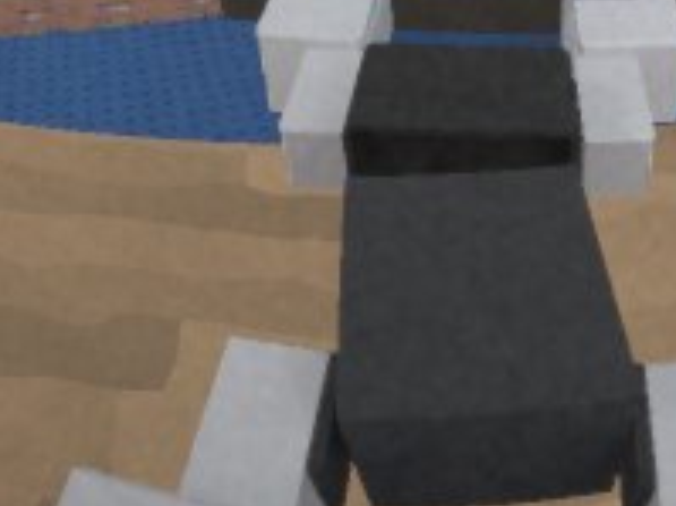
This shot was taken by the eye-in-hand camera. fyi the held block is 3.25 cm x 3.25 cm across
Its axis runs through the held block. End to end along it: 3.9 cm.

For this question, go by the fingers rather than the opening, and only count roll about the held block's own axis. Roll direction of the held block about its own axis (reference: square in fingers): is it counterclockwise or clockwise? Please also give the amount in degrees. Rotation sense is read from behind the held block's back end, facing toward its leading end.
0 degrees
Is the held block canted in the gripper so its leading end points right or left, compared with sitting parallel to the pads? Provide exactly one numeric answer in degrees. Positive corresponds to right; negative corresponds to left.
-9
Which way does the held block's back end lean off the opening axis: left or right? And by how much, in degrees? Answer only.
7 degrees right
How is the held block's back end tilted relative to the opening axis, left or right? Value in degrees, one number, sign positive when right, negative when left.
7
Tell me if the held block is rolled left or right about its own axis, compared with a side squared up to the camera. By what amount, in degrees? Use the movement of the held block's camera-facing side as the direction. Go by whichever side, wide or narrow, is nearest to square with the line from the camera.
2 degrees right
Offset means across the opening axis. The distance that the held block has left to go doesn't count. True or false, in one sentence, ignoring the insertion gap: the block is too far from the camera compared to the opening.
False, it is not too far from the camera.
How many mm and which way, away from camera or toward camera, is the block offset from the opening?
7.3 mm toward the camera.
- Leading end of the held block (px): x=464, y=242
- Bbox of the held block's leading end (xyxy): [348, 164, 573, 302]
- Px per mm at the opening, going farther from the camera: 3.7
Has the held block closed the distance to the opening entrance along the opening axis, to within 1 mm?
No
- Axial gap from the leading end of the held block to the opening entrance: 13.5 mm
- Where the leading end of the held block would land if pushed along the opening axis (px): x=467, y=181
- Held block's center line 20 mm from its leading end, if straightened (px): x=458, y=348
